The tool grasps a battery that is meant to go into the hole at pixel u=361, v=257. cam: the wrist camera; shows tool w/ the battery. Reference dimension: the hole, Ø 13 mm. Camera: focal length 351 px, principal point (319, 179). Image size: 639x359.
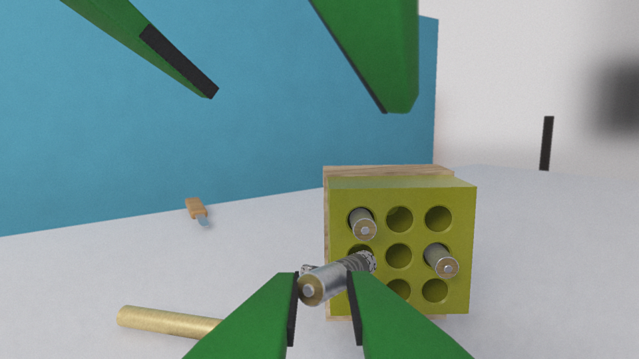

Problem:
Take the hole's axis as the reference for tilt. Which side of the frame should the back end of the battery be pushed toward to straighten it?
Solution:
Right

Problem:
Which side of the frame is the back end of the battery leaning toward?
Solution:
Left

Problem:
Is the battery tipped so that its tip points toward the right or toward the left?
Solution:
Its tip points toward the right.

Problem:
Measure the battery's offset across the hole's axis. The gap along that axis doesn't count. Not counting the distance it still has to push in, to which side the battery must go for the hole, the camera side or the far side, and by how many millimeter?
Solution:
To the far side, 8.1 mm.

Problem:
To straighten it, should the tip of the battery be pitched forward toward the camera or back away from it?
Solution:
The tip should be pitched forward toward the camera.

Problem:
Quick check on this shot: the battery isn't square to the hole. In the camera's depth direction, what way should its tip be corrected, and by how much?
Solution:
Toward the camera, 20.6°

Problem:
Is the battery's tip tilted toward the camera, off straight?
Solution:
No.
